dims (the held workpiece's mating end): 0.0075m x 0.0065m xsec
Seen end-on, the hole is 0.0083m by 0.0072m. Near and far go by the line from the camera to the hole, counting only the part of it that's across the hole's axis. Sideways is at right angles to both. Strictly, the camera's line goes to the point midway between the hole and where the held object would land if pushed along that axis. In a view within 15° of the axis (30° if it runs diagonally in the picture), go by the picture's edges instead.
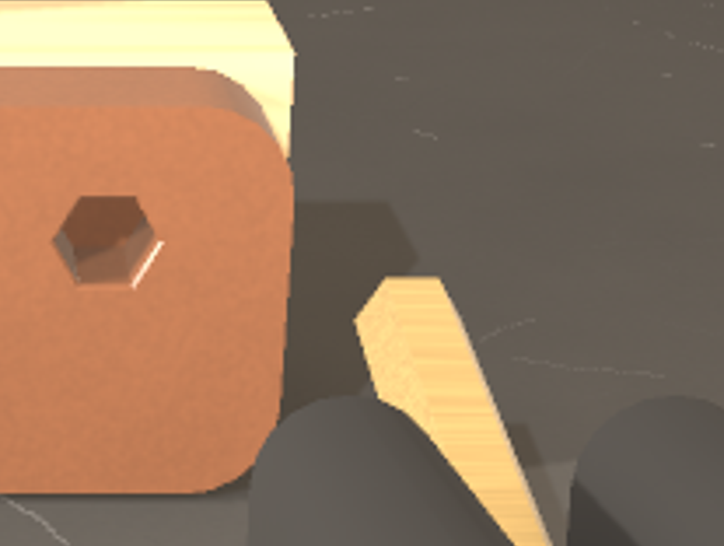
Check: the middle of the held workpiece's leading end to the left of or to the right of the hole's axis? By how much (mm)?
Right, 18.9 mm
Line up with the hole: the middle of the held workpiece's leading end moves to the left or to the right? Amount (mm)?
Left, 18.9 mm
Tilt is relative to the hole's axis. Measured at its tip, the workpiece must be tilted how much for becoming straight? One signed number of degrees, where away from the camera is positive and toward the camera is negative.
+2°
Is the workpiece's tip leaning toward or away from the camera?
It's leaning toward the camera.
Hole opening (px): (106, 242)
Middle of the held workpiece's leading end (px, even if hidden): (407, 318)
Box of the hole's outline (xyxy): [57, 198, 156, 285]
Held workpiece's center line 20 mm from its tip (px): (452, 445)
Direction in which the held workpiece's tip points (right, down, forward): [0.04, -0.47, 0.88]
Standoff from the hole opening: 18.2 mm
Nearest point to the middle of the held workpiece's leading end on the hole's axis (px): (124, 327)
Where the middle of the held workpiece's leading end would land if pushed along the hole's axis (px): (364, 234)
